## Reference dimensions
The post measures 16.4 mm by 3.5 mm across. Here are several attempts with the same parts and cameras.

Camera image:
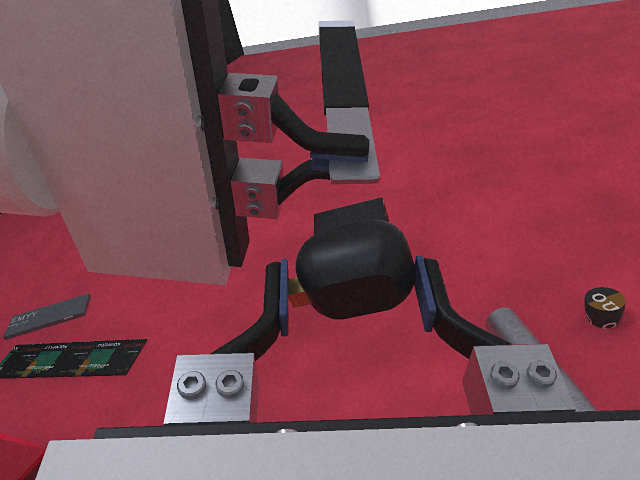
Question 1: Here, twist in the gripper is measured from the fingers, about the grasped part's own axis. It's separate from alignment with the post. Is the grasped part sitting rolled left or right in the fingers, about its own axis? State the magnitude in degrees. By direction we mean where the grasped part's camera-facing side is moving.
18° left

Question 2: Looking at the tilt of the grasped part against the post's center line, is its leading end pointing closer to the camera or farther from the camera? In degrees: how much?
1° farther

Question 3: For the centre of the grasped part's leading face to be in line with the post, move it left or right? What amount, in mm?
2.5 mm right
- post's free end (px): (355,181)
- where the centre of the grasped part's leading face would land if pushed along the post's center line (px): (347,182)

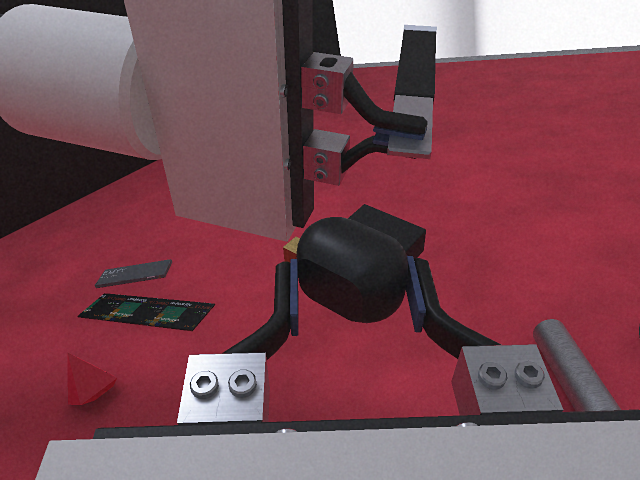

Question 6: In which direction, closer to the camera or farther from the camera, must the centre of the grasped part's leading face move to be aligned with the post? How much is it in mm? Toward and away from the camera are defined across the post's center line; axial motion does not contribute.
5.0 mm farther

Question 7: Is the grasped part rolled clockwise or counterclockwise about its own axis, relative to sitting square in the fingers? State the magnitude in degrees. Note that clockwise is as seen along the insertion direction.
3° counterclockwise

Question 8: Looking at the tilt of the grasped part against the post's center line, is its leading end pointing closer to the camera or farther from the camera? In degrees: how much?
1° farther

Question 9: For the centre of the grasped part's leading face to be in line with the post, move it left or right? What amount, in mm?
2.8 mm right
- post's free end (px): (408,154)
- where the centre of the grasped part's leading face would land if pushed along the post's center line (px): (402,142)

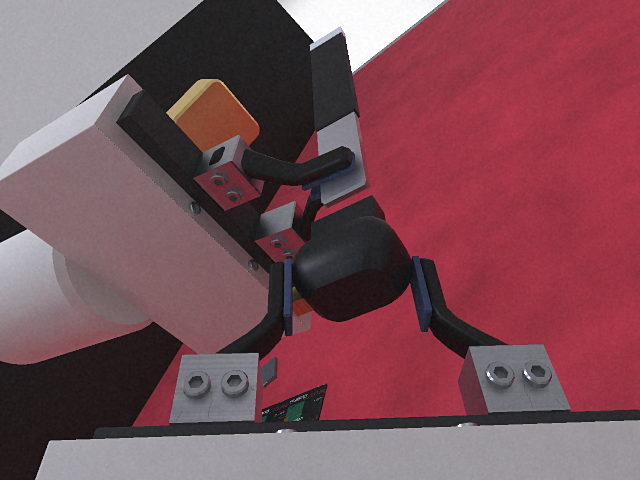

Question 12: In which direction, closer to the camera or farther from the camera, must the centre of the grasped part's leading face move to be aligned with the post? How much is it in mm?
2.4 mm closer

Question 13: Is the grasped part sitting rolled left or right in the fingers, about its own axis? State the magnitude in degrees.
30° left

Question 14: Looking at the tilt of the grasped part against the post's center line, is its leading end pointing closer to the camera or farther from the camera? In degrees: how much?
2° farther

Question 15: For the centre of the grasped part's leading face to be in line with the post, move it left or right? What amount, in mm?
0.4 mm right
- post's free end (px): (346,196)
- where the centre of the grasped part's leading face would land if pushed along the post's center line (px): (345,202)

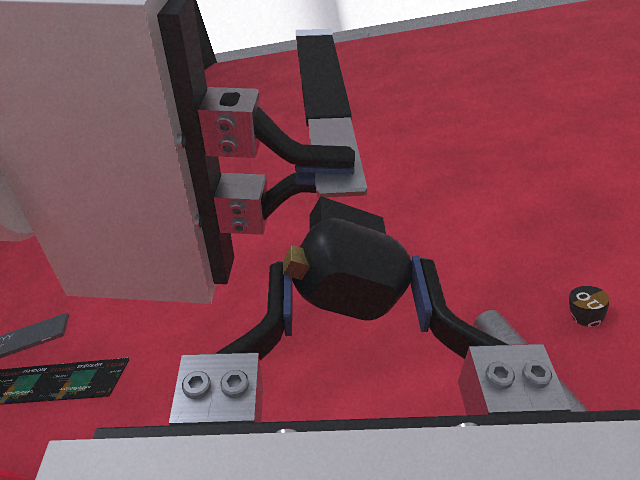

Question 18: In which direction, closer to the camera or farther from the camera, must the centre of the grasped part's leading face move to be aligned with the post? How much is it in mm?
0.0 mm

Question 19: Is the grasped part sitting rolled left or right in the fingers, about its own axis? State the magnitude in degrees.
25° right

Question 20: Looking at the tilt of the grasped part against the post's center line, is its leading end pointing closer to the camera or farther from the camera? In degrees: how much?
2° farther

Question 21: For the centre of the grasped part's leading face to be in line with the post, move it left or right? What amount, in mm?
0.0 mm
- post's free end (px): (342,194)
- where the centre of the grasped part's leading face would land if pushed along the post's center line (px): (342,194)

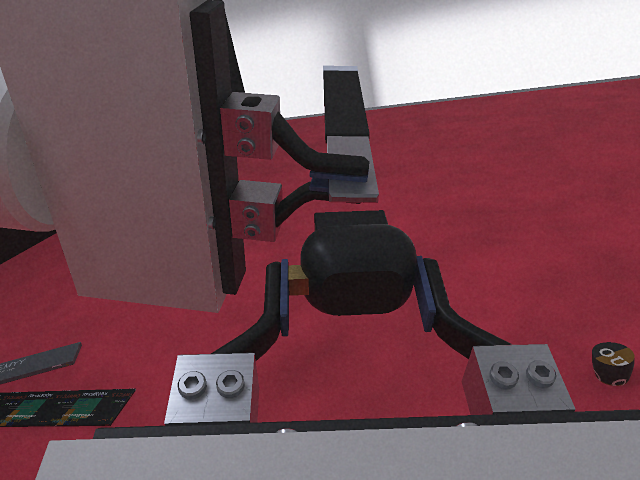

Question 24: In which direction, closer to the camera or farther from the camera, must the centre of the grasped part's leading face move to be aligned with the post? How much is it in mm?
1.0 mm closer

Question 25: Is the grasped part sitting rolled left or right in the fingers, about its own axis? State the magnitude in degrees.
0°

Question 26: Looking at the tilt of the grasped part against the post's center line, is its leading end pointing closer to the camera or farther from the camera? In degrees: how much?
0°

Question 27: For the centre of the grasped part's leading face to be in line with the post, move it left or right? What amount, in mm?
2.3 mm right
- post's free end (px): (354,199)
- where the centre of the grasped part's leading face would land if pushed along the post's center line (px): (347,202)

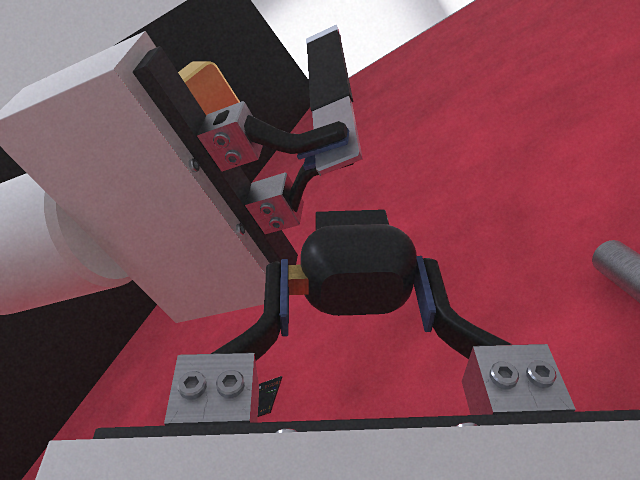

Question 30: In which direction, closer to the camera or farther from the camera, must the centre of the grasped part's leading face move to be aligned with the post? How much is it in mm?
3.7 mm closer

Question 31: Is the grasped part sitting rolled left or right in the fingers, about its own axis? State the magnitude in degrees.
0°

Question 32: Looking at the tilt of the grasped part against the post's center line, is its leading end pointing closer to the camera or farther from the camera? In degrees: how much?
3° farther

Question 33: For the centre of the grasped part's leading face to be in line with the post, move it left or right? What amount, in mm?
1.1 mm left
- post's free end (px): (339,165)
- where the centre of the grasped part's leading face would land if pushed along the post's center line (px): (343,173)

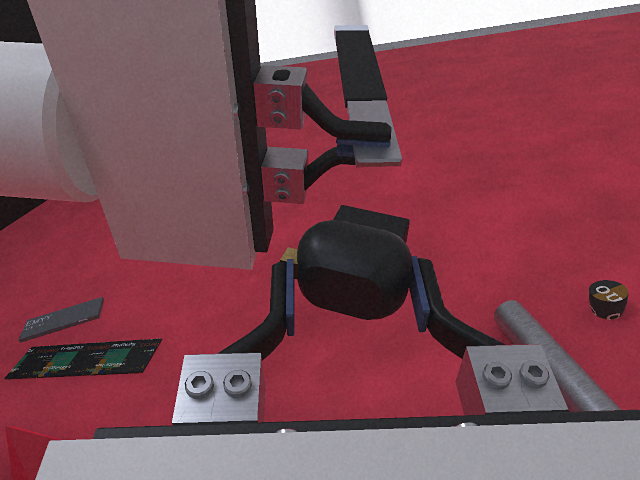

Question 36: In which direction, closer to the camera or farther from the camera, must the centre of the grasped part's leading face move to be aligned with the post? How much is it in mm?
2.0 mm farther

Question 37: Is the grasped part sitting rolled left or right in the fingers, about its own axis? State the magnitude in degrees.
1° right

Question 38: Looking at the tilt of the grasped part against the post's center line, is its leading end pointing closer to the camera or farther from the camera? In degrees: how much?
9° farther

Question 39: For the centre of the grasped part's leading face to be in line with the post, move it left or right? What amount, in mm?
5.4 mm right
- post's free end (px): (379,164)
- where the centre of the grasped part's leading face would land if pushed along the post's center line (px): (363,162)

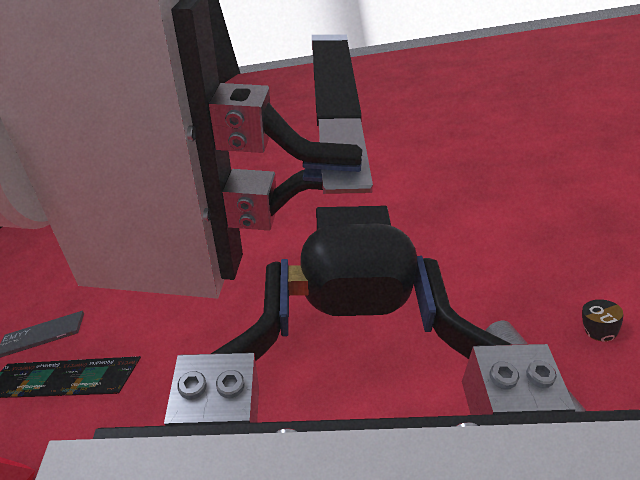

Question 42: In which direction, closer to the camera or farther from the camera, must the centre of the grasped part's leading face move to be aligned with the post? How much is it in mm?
0.0 mm

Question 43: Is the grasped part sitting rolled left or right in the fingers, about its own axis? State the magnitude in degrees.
0°

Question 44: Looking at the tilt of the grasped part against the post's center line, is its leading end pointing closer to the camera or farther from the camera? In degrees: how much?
0°

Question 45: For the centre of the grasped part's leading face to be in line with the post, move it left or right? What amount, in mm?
0.0 mm
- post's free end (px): (348,191)
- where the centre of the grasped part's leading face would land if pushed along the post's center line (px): (348,191)
